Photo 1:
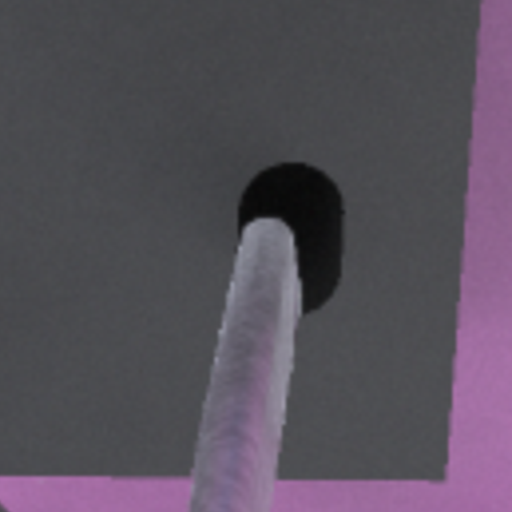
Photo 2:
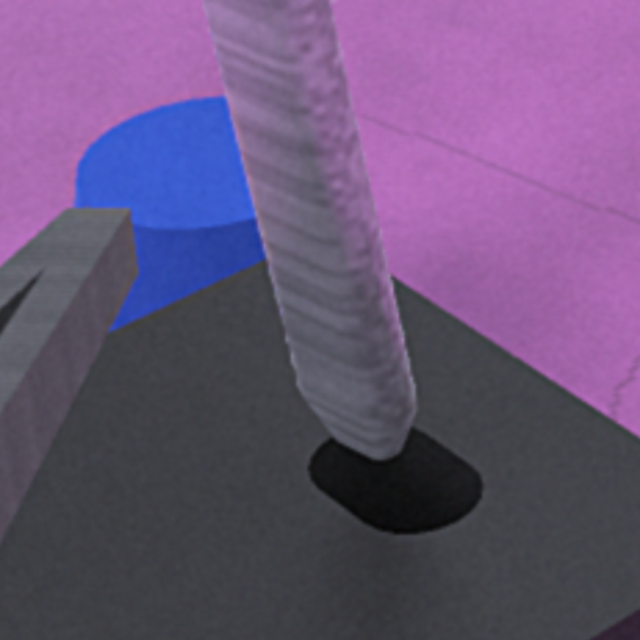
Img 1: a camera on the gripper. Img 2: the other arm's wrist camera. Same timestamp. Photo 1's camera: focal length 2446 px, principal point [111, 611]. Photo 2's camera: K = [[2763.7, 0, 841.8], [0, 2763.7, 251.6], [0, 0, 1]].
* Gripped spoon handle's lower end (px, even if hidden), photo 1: [273, 253]
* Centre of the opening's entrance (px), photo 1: [290, 241]
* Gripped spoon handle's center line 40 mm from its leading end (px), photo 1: [238, 452]
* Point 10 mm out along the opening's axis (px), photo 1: [294, 280]
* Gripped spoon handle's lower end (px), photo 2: [368, 438]
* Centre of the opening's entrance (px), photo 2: [395, 477]
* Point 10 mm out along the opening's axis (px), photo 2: [380, 363]
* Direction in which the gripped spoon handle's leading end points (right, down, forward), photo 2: [0.07, 0.78, 0.62]
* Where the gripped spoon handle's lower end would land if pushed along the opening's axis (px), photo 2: [374, 485]
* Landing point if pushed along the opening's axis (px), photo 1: [272, 237]
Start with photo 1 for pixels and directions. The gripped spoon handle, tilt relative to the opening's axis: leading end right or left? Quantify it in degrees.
Right, 5.7°
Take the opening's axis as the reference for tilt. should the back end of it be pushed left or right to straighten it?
right
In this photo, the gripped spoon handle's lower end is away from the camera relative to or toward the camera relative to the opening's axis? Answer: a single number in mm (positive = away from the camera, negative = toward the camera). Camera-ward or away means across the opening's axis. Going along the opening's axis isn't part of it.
-0.5
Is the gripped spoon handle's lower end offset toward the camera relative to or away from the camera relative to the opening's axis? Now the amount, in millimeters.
Toward, 0.5 mm
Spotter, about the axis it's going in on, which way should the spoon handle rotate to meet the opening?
Clockwise
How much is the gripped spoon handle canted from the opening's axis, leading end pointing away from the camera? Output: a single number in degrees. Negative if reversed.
-0.9
